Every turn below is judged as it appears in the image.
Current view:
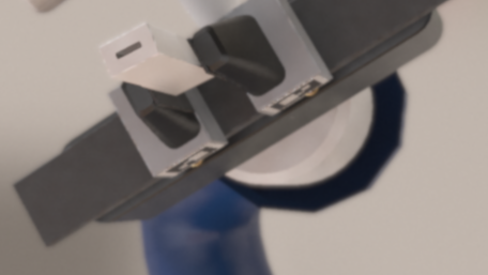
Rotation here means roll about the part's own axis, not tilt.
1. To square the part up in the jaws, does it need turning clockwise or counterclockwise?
counterclockwise
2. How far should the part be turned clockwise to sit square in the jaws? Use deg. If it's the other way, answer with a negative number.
-7
